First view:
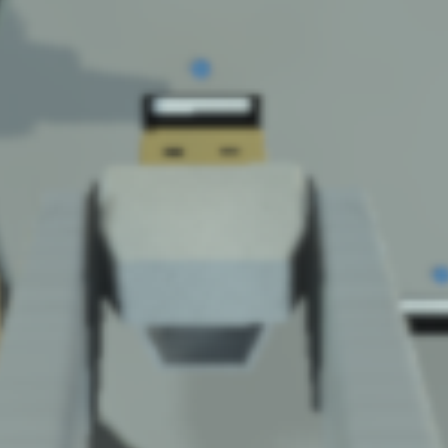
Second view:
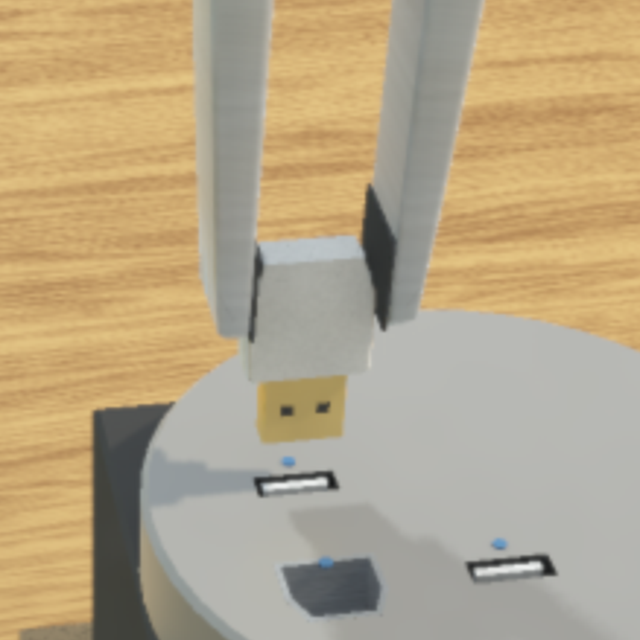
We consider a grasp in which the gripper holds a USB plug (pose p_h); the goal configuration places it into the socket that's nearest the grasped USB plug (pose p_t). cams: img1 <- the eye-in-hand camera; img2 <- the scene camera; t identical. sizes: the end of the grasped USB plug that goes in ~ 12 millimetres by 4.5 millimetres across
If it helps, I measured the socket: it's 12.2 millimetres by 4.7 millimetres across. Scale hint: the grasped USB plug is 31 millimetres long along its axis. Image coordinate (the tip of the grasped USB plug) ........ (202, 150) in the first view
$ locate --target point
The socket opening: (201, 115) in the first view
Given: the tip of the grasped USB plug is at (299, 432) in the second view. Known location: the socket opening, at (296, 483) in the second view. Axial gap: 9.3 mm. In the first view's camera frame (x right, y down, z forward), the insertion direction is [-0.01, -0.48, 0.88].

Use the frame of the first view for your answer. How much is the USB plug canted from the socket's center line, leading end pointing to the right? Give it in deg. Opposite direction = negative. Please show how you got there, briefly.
Leading end at (202, 150)
30 mm back along its center line: (203, 287)
If it were straight, that would be at (203, 287)
The difference has a component of 0.0 px to the left
At about 11.88 px/mm, that's 0.0 / 11.88 = 0.0 mm
Its tail end leans asin(0.0 / 30) = 0° that way
So: 0
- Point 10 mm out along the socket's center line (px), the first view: (202, 153)
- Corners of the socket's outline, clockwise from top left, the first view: (141, 94), (261, 93), (261, 136), (142, 137)
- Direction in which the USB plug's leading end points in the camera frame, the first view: [-0.01, -0.48, 0.88]
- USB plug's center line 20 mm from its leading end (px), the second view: (306, 316)
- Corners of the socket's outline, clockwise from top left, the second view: (252, 478), (332, 470), (340, 489), (258, 497)
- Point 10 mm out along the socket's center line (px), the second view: (299, 428)
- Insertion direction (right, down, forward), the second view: [-0.03, 0.88, 0.48]
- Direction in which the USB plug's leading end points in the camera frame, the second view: [-0.03, 0.88, 0.48]
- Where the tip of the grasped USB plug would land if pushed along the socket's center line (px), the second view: (296, 483)
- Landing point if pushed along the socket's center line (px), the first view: (201, 116)
